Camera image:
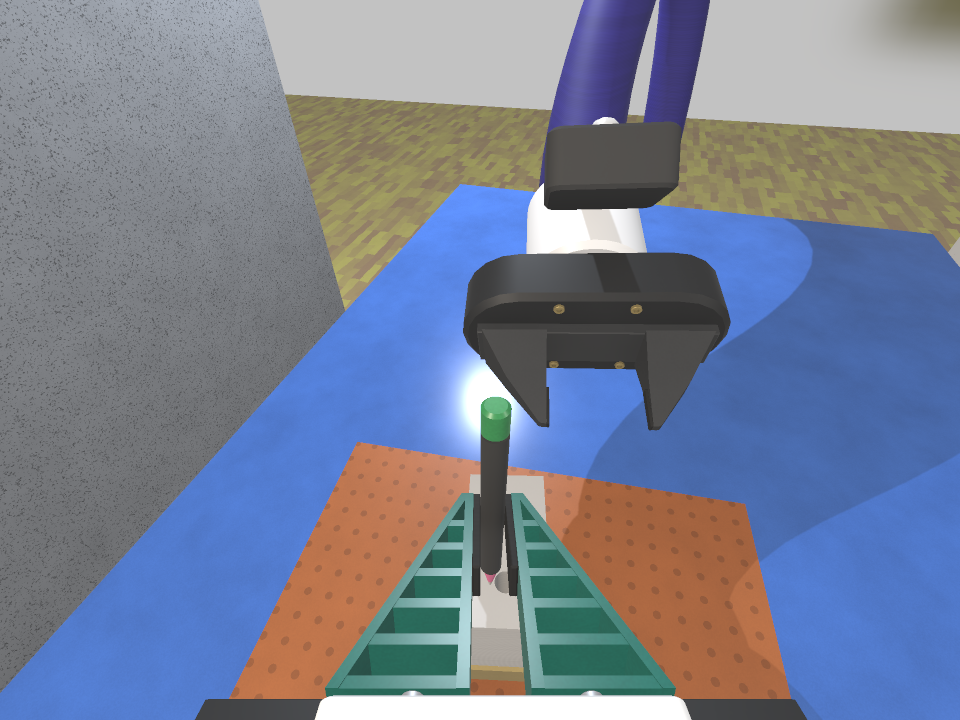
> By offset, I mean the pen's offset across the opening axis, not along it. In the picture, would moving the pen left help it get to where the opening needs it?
No
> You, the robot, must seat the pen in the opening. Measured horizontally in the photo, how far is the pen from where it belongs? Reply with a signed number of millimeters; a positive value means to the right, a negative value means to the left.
-6.3 mm
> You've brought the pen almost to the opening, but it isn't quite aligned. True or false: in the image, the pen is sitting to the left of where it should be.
True
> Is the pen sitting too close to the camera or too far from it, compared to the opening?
Too close
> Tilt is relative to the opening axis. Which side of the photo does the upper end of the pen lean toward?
The right.
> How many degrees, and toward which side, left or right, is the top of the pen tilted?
1.5 degrees, right
